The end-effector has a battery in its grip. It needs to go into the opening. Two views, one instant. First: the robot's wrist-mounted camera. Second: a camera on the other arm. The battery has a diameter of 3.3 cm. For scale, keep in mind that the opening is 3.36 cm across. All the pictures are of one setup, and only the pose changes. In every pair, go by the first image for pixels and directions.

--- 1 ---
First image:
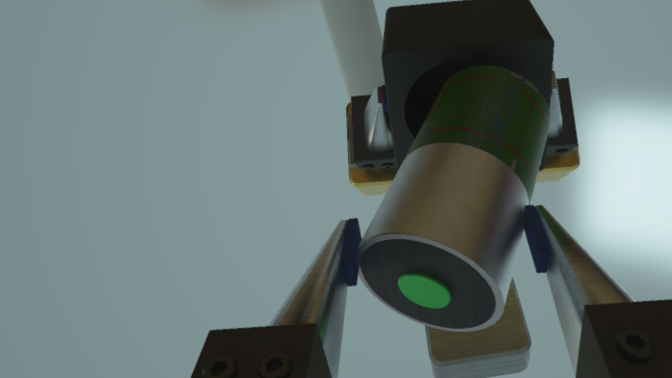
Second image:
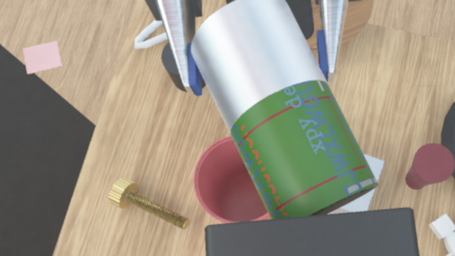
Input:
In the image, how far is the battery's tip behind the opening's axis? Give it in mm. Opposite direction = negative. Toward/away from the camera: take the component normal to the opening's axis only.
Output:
0
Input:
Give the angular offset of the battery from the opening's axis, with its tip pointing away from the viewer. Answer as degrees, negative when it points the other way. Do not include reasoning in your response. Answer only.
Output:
-3
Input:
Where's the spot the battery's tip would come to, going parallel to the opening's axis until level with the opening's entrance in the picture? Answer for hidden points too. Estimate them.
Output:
(490, 103)

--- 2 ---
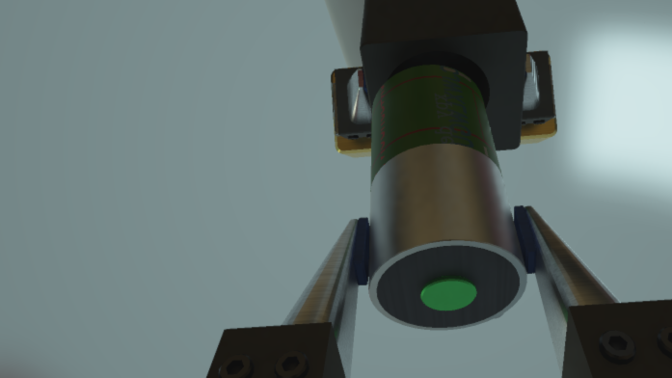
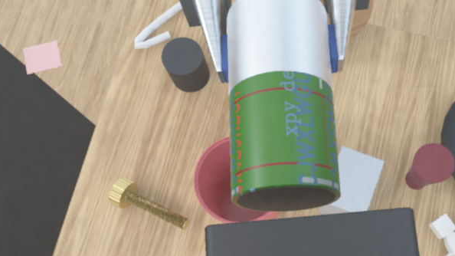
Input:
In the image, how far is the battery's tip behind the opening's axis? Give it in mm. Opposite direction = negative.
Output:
-3
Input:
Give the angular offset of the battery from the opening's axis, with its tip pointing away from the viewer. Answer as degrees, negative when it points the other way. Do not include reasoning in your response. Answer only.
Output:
1
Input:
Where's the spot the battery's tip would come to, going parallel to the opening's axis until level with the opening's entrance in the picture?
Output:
(426, 90)

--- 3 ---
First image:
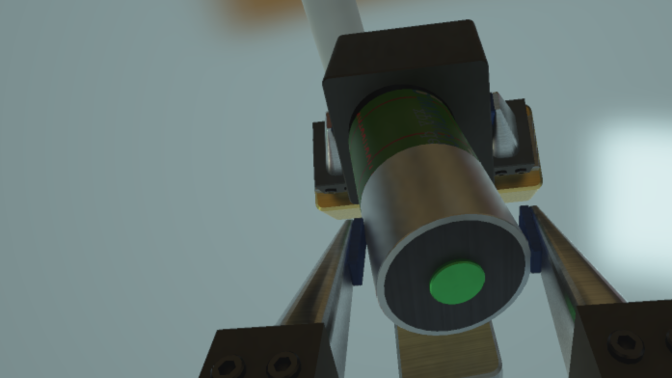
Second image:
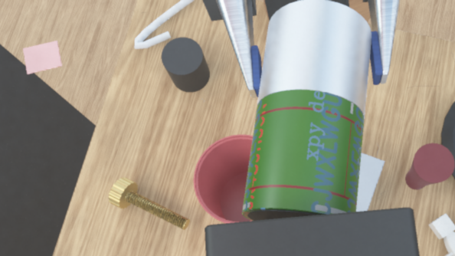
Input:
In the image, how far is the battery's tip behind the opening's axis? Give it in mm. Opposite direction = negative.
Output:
0
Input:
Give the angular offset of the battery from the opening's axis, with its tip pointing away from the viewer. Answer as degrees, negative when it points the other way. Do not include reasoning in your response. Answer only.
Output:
2
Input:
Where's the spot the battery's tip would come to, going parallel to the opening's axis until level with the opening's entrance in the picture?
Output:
(402, 133)

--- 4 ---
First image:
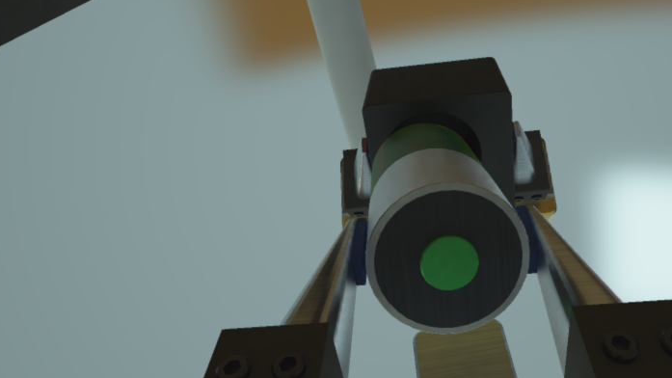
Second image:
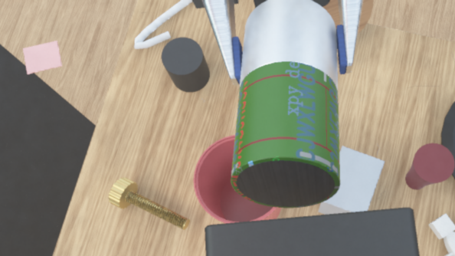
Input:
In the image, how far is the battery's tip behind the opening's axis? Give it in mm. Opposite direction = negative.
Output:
-2
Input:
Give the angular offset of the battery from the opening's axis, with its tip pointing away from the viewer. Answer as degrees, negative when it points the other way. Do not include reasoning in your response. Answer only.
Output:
13
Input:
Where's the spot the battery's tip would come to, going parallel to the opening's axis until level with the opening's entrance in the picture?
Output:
(423, 152)
